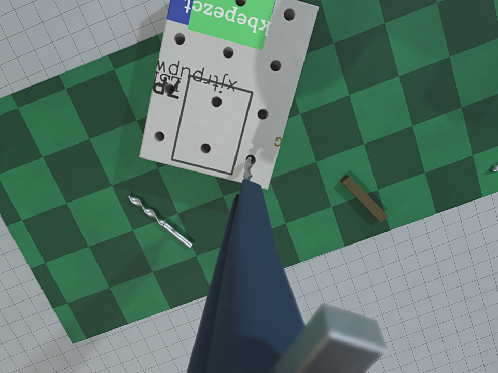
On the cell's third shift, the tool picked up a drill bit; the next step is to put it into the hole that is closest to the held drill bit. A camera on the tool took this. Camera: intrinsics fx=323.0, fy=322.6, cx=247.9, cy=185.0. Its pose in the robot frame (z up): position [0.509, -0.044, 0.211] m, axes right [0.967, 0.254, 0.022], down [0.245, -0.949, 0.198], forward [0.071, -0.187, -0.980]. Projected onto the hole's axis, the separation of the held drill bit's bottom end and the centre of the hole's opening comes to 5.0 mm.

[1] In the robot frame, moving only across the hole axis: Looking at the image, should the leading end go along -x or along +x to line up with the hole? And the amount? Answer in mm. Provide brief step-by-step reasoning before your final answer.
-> Move right ≈ 1.4 mm, along [0.97, 0.25, 0.00]
Move toward the bottom of the picture ≈ 0.6 mm, along [0.25, -0.97, 0.00]
x: 1.4 × 0.97 + 0.6 × 0.25 = 1.5 mm
Final answer: +x, 1.5 mm
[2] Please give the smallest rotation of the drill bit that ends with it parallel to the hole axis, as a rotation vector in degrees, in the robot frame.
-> [-17, -2, 0]
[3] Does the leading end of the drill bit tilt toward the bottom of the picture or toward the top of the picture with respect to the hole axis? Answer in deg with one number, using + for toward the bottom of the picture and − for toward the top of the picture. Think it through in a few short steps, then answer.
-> Leading end at [248, 160]
20 mm back along its center line: [248, 173]
If it were straight, that would be at [249, 164]
The difference has a component of 9.3 px toward the bottom of the picture
At about 1.6 px/mm, that's 9.3 / 1.6 = 5.8 mm
Its rear end leans asin(5.8 / 20) = 17° that way, so its leading end points toward the top of the picture
Final answer: -17
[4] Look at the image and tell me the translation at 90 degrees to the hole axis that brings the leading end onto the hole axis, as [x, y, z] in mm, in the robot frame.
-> [1.5, -0.2, 0.0]
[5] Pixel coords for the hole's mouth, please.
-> [250, 160]
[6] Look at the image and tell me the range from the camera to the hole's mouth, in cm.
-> 22.4 cm
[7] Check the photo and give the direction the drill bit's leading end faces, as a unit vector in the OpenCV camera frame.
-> [0.02, -0.47, 0.88]
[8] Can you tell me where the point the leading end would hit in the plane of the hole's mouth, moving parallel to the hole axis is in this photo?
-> [248, 159]
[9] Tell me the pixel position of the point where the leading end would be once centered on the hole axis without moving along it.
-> [250, 161]
